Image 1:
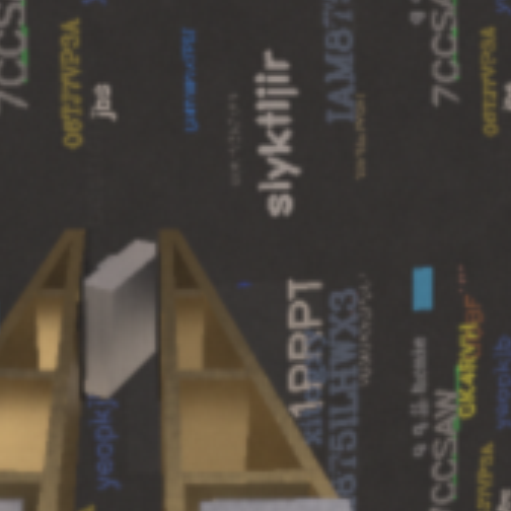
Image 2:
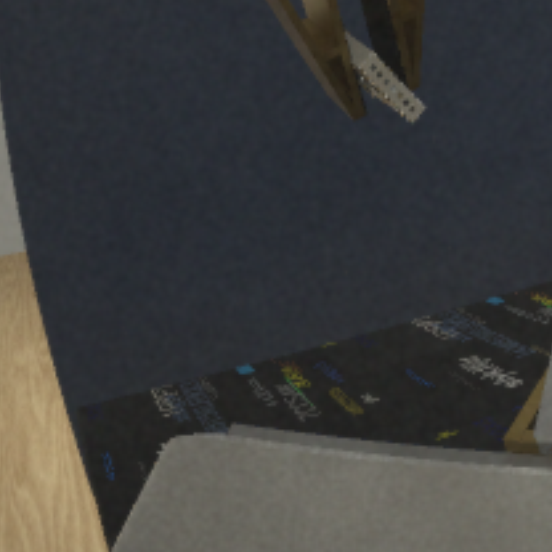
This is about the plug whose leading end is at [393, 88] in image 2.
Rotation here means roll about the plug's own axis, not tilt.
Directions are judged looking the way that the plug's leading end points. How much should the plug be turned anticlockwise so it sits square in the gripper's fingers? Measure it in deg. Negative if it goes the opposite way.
23
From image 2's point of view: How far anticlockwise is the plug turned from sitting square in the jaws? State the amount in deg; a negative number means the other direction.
23
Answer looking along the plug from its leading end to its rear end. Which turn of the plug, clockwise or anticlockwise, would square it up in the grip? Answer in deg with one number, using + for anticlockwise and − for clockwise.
-23
